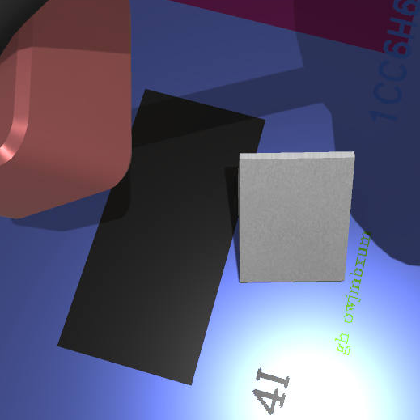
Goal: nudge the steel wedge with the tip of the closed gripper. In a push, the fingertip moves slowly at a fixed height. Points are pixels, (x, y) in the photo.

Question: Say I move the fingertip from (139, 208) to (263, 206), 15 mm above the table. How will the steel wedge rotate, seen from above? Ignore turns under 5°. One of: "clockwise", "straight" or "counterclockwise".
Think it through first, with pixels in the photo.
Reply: In the photo, it goes mostly right.
The center of mass is at (291, 209).
The push's line passes through the center of mass.
Pushing right, through the center of mass, slides it with almost no turn.
Answer: straight
